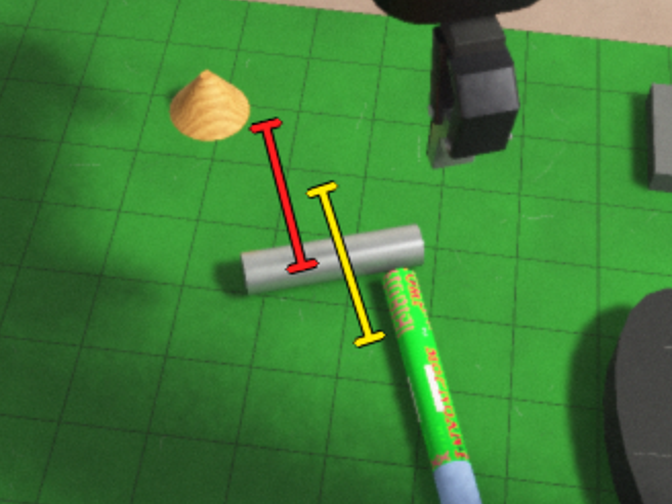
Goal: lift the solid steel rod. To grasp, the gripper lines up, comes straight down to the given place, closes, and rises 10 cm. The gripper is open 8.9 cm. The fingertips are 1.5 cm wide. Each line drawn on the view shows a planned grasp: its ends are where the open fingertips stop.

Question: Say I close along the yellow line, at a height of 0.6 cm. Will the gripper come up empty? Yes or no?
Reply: No
